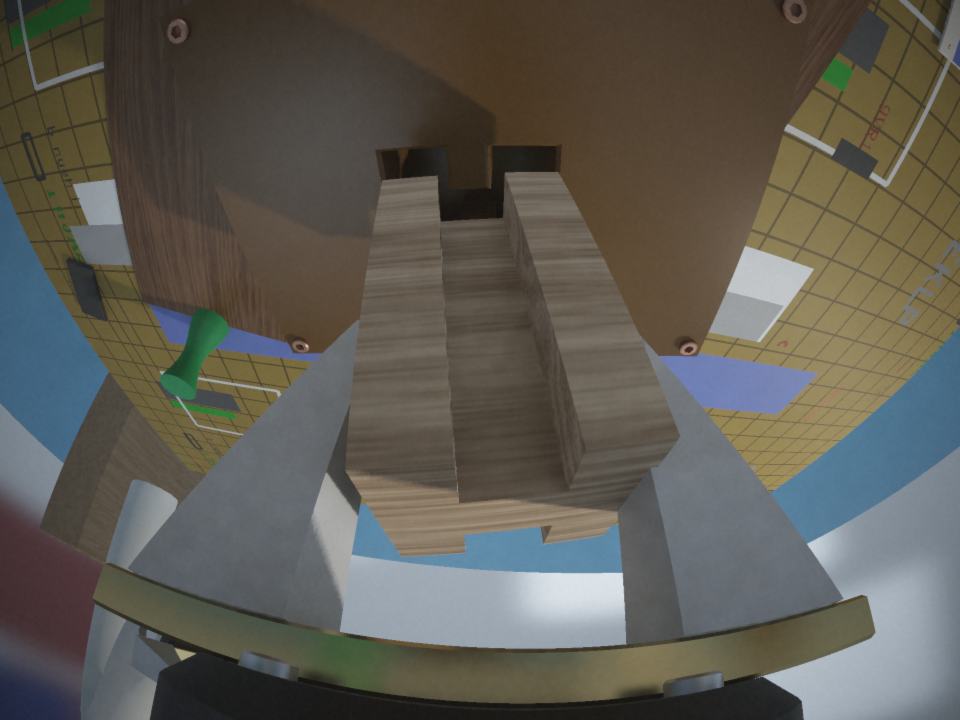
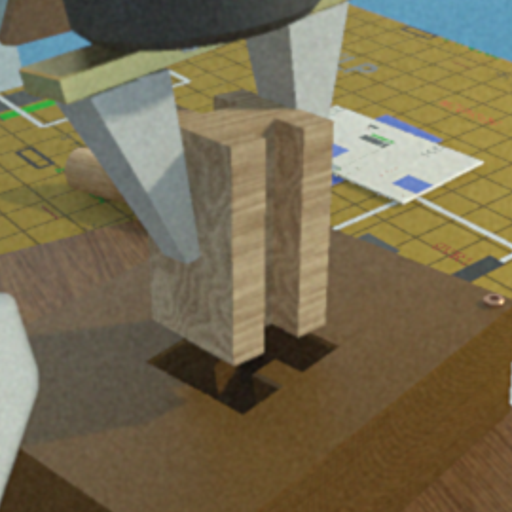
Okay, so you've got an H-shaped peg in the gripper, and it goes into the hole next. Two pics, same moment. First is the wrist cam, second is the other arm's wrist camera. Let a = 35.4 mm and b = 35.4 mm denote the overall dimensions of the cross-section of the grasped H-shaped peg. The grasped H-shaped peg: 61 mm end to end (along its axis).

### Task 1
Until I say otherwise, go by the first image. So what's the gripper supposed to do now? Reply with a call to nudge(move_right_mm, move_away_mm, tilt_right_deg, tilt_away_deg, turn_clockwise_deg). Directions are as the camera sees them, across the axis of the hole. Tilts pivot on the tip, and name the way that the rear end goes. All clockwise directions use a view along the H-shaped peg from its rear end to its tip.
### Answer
nudge(-0.7, 0.7, -8, 1, -3)
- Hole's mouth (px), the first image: [471, 221]
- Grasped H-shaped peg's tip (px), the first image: [472, 244]
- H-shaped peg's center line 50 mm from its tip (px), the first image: [501, 446]
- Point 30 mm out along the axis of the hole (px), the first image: [461, 305]
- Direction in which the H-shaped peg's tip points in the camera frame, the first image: [-0.10, -0.77, 0.63]
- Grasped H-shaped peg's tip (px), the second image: [239, 321]
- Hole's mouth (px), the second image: [243, 354]
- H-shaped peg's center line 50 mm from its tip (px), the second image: [238, 156]
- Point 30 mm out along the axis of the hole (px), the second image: [231, 267]
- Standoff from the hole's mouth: 10.9 mm
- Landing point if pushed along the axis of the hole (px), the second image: [243, 352]
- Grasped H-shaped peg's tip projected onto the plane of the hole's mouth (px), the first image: [475, 219]
